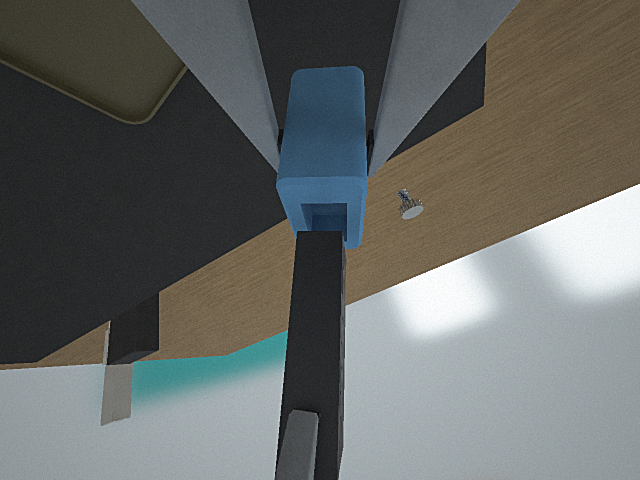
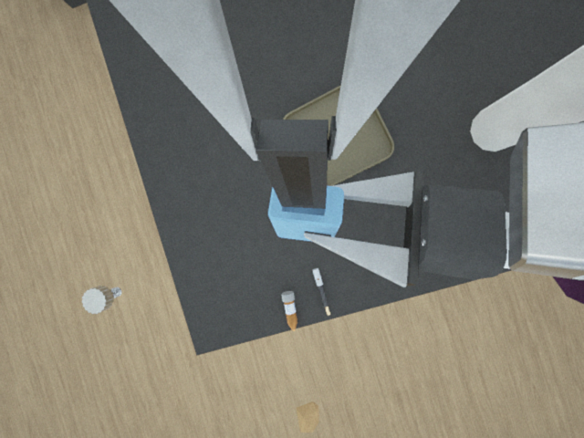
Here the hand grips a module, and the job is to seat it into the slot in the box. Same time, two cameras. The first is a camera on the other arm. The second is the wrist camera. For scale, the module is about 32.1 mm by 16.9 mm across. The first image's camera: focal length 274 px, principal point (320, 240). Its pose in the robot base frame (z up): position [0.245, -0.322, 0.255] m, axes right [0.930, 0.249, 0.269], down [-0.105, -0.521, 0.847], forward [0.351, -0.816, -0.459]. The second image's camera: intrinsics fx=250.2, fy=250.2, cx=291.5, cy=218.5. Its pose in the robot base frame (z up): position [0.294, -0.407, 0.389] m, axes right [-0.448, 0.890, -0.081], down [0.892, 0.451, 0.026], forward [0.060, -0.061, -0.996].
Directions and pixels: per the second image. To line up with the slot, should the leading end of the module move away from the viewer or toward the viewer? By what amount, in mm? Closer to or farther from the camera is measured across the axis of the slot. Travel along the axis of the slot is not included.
0.4 mm toward

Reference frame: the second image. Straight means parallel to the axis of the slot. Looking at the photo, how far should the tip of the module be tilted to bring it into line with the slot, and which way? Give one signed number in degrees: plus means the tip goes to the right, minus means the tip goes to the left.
-4.1°

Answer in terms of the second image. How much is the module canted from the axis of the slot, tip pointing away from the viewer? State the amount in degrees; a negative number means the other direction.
-1.0

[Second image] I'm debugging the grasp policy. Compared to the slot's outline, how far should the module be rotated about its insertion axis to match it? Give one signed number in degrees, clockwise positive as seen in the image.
2.1°

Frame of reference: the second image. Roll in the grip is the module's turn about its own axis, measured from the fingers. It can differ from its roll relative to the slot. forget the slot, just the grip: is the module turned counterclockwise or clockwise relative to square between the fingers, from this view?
clockwise

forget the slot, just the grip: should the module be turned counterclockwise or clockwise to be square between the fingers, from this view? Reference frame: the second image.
counterclockwise
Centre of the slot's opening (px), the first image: (326, 224)
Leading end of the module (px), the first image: (324, 246)
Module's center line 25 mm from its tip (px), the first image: (321, 306)
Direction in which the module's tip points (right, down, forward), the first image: [0.05, -0.93, 0.37]
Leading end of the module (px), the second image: (304, 197)
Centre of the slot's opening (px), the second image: (304, 202)
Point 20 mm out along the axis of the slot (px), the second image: (304, 192)
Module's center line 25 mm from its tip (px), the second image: (301, 182)
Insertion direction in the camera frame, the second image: [0.05, 0.29, 0.96]
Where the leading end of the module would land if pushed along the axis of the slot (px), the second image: (304, 202)
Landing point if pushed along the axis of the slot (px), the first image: (325, 224)
